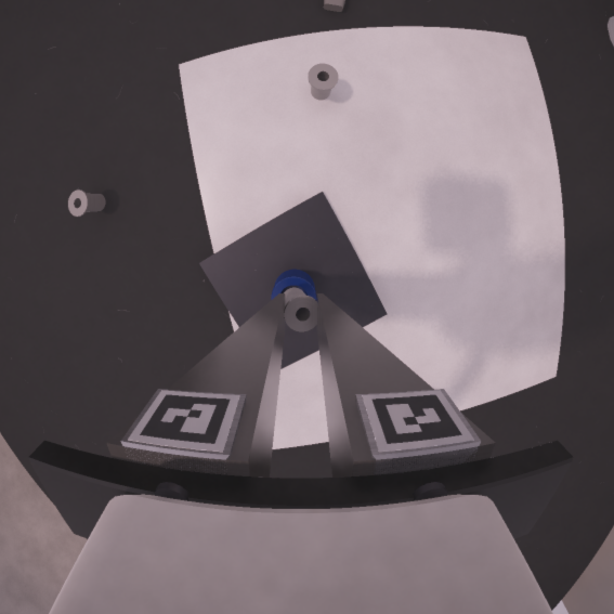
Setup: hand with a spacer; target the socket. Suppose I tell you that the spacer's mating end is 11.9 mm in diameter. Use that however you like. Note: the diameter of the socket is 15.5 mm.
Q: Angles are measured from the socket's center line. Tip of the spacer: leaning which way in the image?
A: Left

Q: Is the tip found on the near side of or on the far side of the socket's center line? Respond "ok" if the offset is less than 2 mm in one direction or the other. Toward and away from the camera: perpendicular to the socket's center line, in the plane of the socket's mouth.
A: Near side

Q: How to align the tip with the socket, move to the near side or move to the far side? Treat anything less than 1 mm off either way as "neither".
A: Far side
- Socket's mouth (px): (293, 299)
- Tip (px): (293, 299)
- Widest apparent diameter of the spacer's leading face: 24 px
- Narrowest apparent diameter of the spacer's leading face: 23 px
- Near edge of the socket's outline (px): (294, 285)
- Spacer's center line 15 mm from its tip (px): (299, 308)
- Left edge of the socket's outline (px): (279, 298)
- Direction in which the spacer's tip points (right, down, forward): [-0.18, -0.24, 0.95]
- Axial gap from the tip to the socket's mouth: 11.2 mm
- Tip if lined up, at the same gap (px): (293, 305)
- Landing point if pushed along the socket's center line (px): (294, 293)
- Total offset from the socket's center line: 3.2 mm
